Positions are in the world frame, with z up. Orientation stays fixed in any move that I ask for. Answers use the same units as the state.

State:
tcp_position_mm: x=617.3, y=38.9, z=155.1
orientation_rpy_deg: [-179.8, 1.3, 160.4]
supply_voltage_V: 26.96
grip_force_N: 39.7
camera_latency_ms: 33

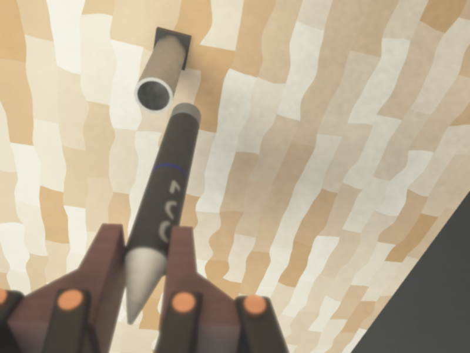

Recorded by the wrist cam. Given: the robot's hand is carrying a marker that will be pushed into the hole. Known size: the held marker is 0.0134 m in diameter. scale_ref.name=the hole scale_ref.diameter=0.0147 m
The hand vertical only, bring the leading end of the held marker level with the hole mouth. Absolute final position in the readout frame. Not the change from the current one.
x=617.3, y=38.9, z=148.4
